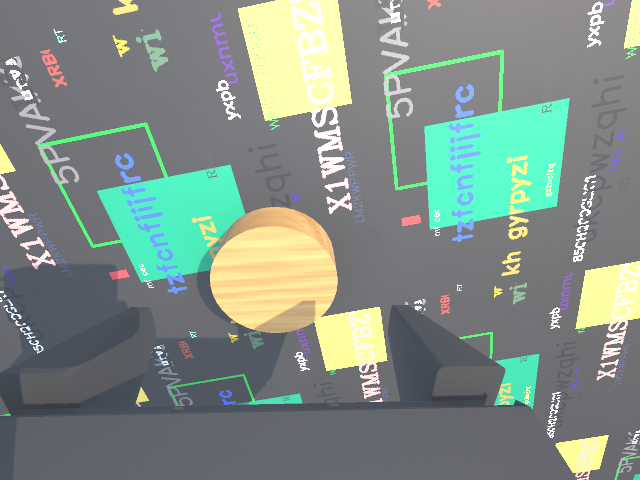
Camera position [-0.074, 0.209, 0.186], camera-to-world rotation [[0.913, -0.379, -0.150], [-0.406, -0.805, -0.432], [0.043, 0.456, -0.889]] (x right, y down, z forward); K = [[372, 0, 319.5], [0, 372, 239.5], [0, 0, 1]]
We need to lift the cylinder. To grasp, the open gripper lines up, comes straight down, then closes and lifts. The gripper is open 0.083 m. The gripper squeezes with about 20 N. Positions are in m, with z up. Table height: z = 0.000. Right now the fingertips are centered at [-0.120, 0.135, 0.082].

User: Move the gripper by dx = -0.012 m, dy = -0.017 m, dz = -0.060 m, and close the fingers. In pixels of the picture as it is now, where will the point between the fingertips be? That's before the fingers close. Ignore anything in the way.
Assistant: [274, 277]

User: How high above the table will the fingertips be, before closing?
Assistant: 0.022 m

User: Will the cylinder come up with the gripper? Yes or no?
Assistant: Yes
